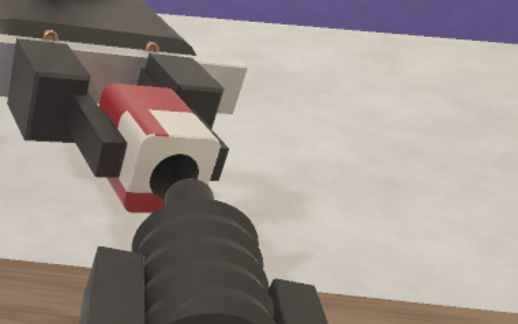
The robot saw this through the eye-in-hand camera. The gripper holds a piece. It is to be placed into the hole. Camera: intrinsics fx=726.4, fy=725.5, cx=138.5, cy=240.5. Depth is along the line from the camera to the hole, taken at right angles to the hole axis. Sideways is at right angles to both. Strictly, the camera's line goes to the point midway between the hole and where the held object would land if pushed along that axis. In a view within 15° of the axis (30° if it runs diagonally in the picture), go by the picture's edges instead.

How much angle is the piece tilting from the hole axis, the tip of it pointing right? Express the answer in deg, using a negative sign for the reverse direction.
+17

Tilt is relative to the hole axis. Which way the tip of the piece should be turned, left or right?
It should be turned to the left.

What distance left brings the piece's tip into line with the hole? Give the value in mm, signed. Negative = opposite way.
0

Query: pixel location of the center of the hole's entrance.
(174, 177)

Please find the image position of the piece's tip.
(188, 197)

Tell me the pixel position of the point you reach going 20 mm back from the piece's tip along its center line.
(195, 251)

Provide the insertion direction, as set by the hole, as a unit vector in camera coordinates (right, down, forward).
[-0.34, -0.57, 0.75]

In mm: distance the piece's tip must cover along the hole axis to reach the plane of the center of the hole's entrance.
10 mm

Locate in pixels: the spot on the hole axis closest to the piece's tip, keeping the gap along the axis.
(190, 198)

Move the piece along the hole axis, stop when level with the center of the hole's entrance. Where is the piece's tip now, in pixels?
(172, 176)
